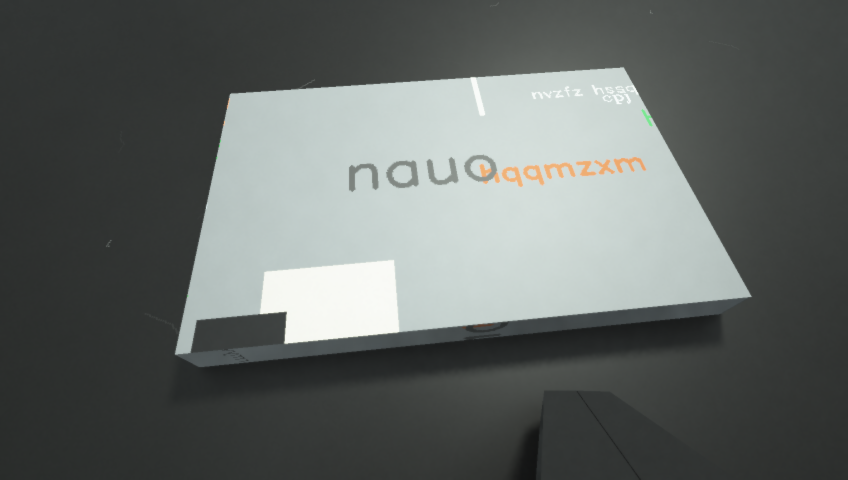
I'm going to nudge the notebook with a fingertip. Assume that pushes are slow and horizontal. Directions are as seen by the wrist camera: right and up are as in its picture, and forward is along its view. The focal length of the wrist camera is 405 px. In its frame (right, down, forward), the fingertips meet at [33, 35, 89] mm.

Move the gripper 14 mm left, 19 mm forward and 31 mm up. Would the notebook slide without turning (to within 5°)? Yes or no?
Yes

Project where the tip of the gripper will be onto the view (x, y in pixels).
[492, 255]
